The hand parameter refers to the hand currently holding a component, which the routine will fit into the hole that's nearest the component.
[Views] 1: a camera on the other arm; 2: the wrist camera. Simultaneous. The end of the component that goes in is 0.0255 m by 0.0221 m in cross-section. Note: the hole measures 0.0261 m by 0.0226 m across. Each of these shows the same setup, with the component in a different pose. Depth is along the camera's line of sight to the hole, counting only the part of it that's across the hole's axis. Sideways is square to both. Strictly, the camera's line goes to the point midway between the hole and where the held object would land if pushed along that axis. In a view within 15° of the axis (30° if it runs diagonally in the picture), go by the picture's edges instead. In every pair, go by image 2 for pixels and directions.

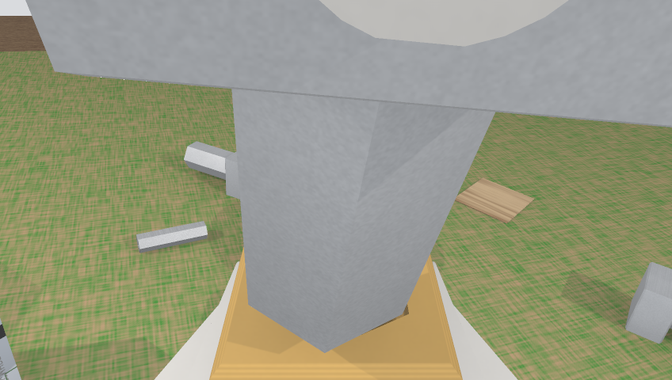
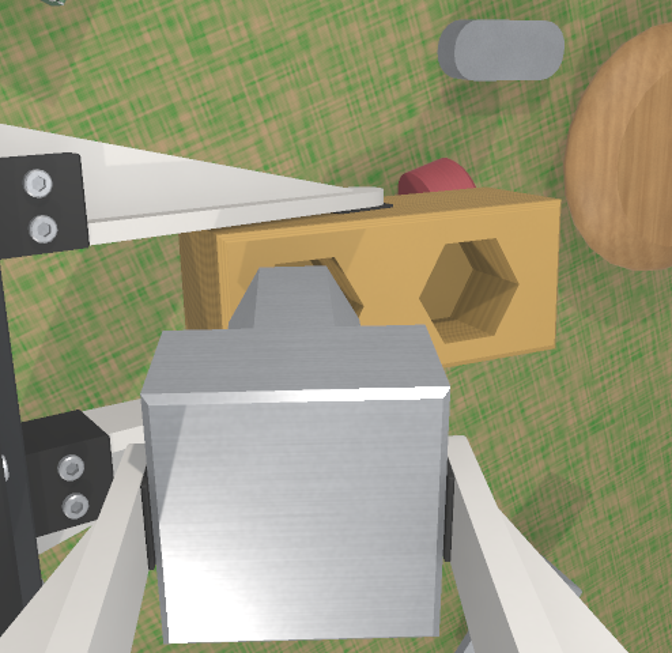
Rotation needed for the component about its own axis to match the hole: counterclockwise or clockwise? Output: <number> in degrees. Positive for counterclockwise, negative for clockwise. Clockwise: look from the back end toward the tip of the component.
0
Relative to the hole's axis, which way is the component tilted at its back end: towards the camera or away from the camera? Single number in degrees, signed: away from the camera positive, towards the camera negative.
-14

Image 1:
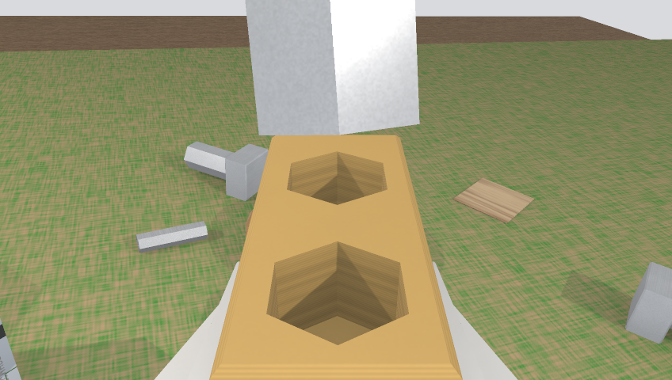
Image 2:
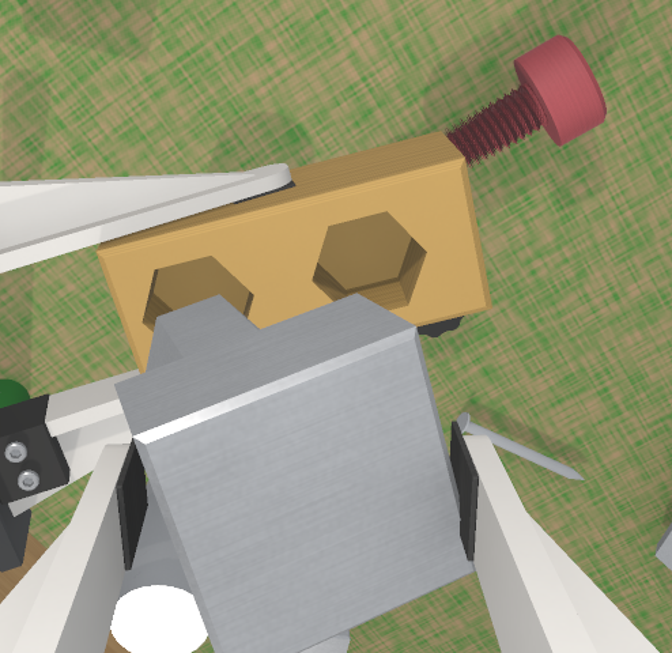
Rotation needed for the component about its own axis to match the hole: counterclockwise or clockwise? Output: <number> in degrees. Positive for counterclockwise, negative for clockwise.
-1
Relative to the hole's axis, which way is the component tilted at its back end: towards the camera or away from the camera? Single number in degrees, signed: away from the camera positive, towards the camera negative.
-12

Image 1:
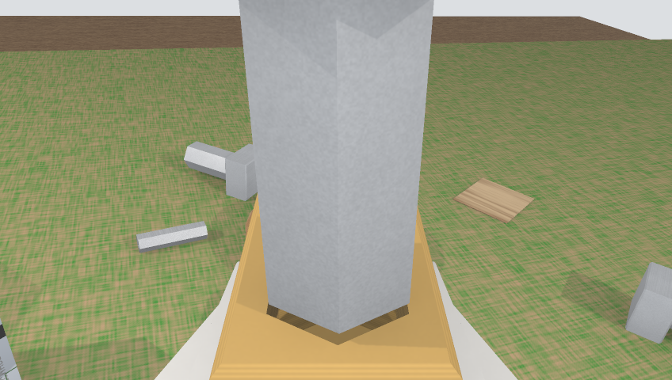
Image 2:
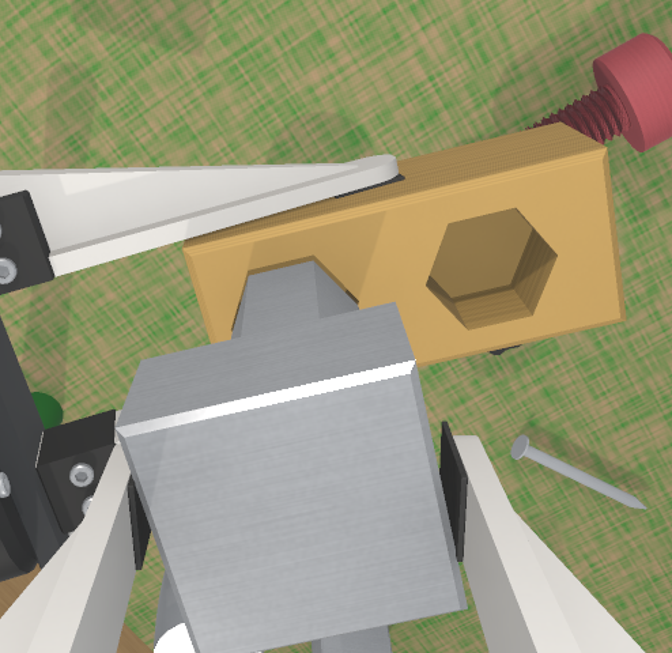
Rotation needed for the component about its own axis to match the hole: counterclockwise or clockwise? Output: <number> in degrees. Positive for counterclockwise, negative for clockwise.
0
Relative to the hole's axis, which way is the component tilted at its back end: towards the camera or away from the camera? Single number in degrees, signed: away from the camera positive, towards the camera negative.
-1

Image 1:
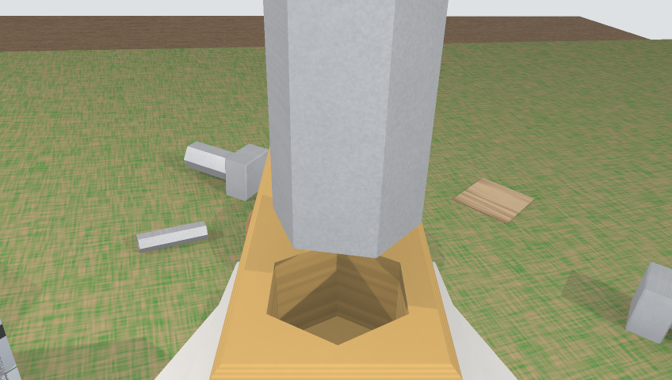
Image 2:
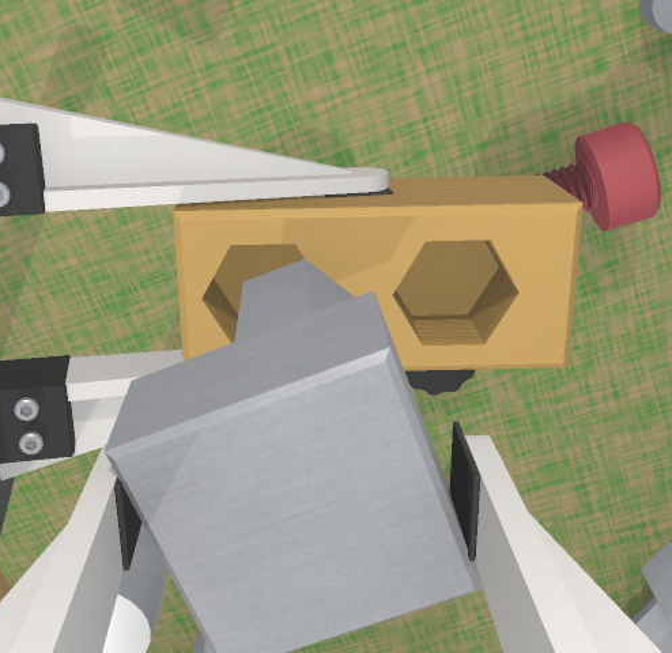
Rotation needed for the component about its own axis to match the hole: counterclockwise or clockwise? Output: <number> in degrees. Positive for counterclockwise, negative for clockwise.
-20
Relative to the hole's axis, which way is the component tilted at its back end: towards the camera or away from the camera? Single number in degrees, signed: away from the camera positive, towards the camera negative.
1
